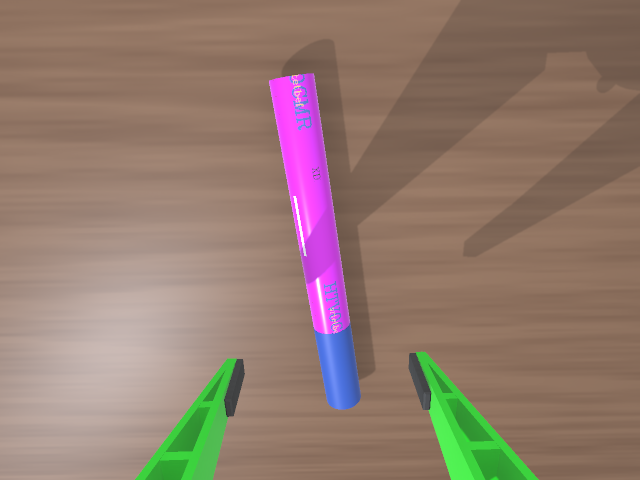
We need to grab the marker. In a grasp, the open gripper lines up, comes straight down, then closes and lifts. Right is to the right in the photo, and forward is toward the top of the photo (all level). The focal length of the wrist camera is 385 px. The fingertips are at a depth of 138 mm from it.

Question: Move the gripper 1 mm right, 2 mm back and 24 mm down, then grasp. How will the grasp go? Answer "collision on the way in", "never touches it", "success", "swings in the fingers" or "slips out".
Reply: slips out

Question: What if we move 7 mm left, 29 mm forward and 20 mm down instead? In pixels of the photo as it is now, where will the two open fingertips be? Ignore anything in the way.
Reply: (229, 270) and (383, 265)

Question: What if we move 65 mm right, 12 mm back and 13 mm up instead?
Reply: (430, 418) and (604, 412)
